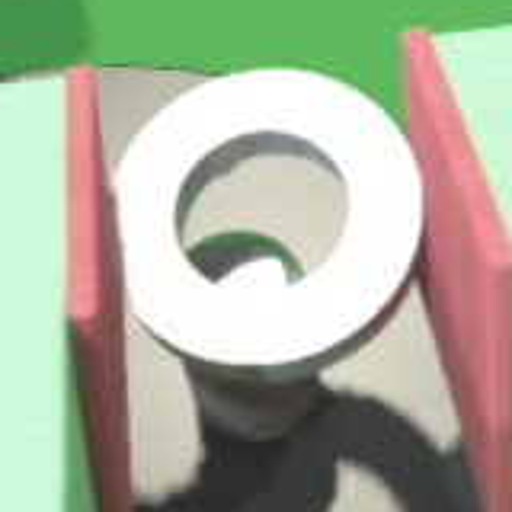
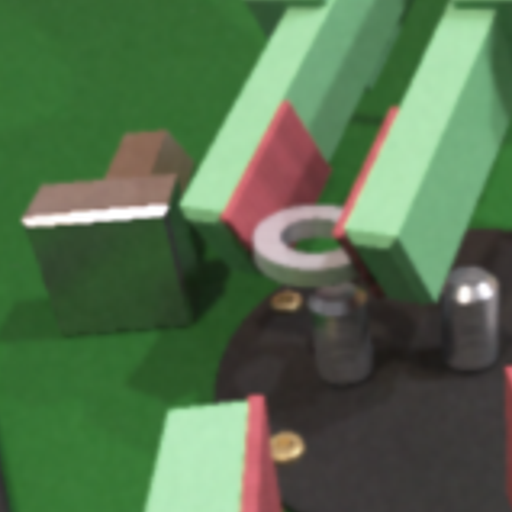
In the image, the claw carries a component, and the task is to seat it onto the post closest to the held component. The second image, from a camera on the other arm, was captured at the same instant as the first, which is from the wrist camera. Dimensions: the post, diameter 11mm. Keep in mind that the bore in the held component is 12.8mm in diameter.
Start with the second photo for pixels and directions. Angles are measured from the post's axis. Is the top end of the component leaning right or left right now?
Right

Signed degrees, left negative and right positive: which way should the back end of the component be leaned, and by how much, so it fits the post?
-5°

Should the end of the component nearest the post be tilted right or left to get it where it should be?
right

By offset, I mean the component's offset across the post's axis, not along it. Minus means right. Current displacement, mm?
2.9 mm

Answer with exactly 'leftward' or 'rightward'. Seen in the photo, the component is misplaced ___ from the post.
leftward

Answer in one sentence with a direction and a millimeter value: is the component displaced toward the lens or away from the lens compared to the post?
It is displaced 1.9 mm away from the lens.
